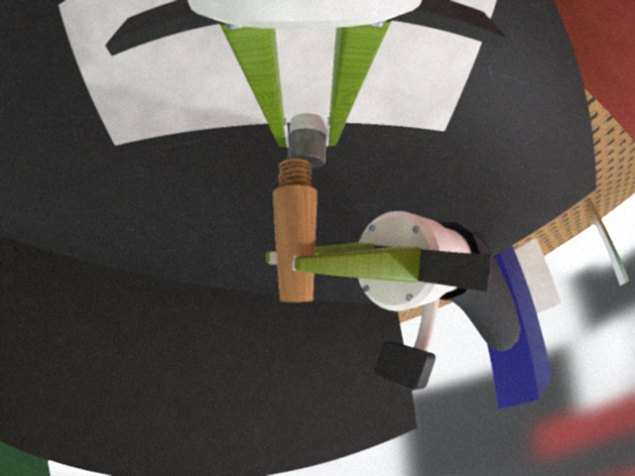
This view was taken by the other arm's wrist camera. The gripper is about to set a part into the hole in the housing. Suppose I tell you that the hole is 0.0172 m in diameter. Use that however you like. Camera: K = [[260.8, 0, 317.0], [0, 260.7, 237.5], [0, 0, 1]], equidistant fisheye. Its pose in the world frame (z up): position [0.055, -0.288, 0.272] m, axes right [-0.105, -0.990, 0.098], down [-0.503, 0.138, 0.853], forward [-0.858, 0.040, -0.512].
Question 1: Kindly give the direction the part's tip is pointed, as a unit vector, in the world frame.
[0.36, -0.10, -0.93]
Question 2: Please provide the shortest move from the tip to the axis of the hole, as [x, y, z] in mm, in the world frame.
[-9.6, -3.9, -4.1]
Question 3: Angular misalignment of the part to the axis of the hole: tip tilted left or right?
Left
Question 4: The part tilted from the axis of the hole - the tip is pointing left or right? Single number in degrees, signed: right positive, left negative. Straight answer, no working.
-3.6
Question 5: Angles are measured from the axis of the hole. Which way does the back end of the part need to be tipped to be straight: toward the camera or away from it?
The back end needs to be tipped away from the camera.
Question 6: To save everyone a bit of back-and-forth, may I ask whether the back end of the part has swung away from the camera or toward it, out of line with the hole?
Toward
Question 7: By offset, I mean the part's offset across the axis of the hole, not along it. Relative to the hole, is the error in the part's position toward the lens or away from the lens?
Toward the lens
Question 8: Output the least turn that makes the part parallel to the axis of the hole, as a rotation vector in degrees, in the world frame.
[-4, -6, -1]
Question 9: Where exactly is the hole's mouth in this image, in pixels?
(305, 162)
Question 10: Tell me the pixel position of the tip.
(295, 165)
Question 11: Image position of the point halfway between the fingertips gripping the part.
(281, 260)
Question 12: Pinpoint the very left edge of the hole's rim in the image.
(289, 161)
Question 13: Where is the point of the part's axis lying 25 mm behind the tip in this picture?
(295, 215)
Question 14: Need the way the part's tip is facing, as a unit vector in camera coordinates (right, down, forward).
[-0.02, -0.99, 0.16]
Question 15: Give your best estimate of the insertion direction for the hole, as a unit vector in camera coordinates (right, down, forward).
[0.05, -1.00, 0.06]
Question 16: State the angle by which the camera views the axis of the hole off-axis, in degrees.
70.3
